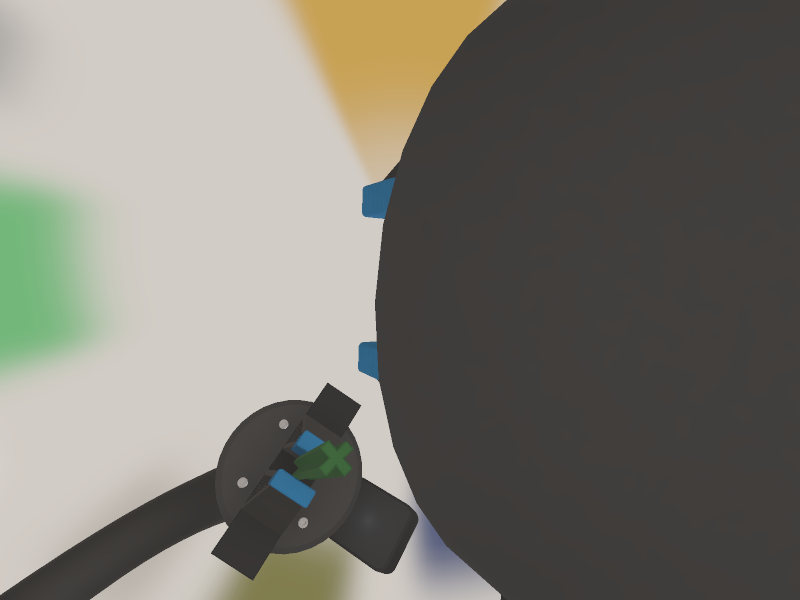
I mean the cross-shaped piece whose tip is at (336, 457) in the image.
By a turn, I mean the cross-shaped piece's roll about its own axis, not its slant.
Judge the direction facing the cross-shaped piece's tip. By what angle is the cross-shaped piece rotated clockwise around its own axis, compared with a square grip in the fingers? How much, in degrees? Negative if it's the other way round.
+15
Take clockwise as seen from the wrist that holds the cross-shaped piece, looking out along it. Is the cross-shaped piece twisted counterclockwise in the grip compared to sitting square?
yes
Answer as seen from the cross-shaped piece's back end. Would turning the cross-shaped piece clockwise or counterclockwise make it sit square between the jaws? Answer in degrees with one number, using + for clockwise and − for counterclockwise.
+15
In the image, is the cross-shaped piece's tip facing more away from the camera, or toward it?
toward
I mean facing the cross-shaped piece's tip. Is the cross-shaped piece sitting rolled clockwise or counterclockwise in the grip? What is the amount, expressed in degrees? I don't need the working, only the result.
clockwise, 15°
